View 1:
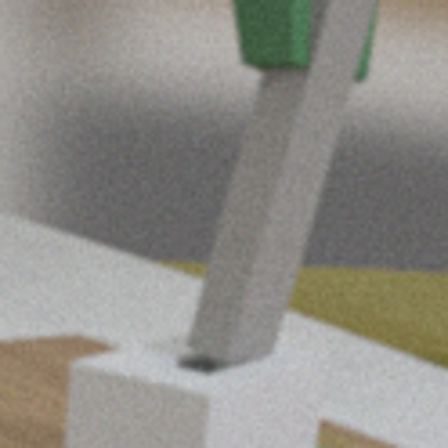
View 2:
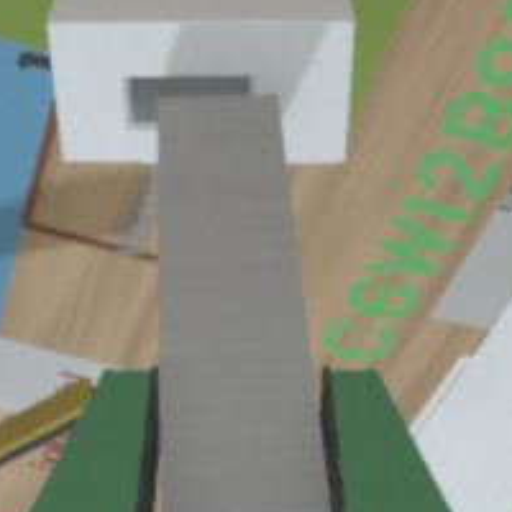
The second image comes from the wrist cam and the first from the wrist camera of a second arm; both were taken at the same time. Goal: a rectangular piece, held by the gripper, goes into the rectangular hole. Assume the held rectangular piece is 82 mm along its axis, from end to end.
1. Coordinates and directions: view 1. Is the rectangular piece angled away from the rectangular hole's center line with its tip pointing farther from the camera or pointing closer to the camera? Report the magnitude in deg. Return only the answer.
farther, 1 degree
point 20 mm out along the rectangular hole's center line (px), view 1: x=221, y=264
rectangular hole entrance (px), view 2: x=189, y=103
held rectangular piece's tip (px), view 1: x=230, y=351
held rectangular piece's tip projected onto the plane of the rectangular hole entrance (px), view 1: x=229, y=358
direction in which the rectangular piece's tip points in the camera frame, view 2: [-0.06, -0.64, 0.77]
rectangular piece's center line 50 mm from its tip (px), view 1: x=297, y=119
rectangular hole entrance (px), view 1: x=210, y=360
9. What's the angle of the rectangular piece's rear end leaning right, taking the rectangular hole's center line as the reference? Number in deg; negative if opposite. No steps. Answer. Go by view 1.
9
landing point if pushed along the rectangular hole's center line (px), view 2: x=218, y=110
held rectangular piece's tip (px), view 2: x=217, y=115
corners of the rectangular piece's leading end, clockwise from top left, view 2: x=157, y=98, x=277, y=93, x=276, y=132, x=160, y=136
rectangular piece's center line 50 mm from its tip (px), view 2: x=232, y=343
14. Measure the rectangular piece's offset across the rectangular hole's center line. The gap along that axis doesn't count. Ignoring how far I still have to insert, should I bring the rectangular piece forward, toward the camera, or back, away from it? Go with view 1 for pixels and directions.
I should bring it forward.
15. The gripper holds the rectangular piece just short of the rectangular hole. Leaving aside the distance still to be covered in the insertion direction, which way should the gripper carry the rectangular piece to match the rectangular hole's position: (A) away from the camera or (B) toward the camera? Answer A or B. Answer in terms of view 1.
B
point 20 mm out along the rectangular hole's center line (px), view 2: x=184, y=169
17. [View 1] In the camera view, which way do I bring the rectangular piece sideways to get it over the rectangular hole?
To the left
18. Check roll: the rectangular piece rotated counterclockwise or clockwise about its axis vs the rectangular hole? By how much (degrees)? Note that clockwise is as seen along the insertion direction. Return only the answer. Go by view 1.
0 degrees
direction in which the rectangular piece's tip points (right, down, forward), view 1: [-0.25, 0.90, 0.36]
